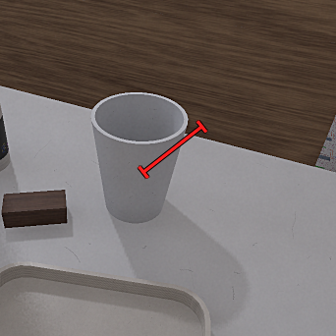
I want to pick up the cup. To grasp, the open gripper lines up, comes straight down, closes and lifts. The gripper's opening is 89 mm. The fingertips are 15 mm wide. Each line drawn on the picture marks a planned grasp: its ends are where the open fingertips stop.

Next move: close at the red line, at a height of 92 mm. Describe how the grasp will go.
It slips out as the fingers close.
